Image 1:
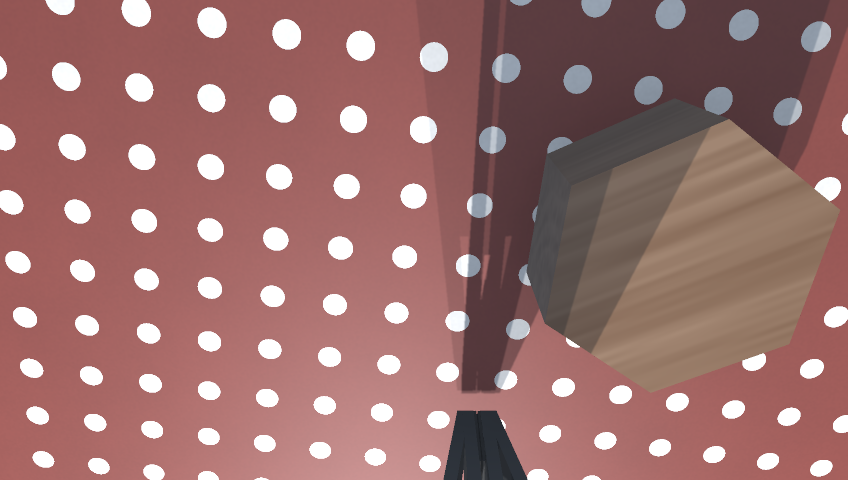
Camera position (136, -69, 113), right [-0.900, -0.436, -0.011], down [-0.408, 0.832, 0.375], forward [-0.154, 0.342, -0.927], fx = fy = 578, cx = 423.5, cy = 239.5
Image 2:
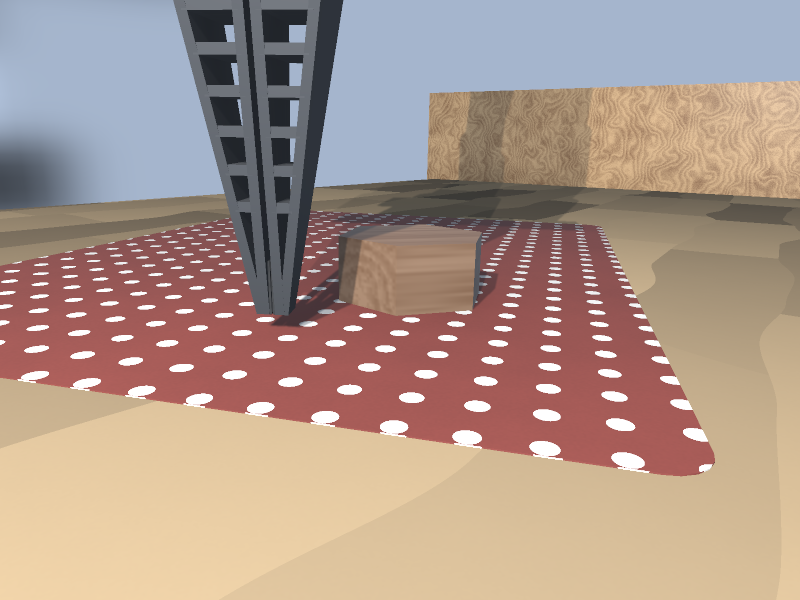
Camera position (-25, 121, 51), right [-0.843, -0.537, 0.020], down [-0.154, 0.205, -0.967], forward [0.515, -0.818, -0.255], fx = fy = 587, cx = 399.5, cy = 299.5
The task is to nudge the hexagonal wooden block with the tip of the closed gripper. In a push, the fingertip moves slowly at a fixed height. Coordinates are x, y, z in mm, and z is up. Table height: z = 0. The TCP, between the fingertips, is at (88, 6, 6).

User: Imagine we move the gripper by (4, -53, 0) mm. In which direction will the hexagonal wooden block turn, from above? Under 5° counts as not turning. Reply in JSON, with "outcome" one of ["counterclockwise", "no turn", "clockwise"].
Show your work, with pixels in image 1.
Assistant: The push goes from (476, 422) to (582, 220).
In image 1, it goes mostly up.
The center of mass is at (662, 245). Projected to the push's height, it's at (652, 235).
The push's line passes left of the center of mass.
Pushing up, left of the center of mass, turns it clockwise.
Answer: {"outcome": "clockwise"}
